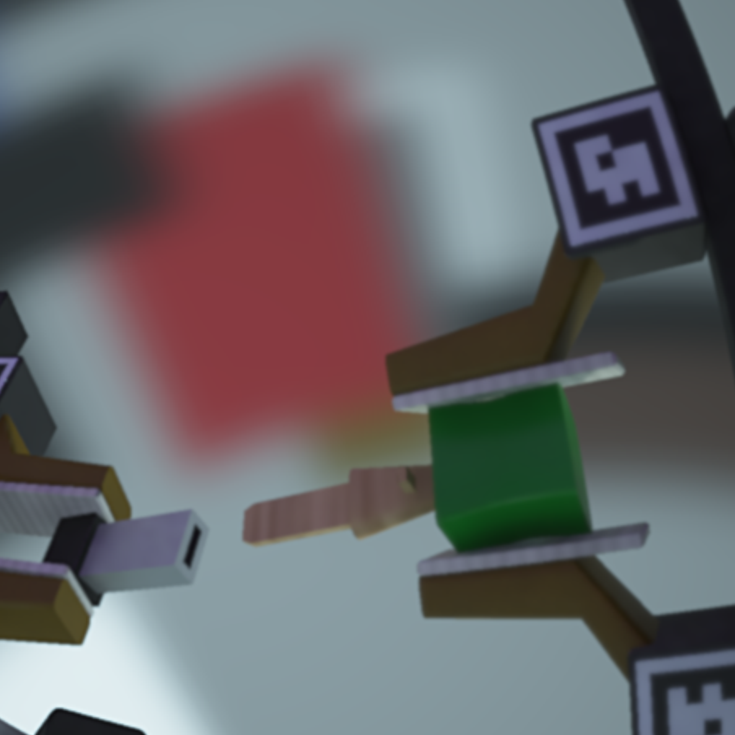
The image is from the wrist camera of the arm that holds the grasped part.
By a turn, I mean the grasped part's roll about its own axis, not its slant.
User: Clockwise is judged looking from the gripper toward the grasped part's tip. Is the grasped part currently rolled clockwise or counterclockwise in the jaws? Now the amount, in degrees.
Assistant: clockwise, 29.4°
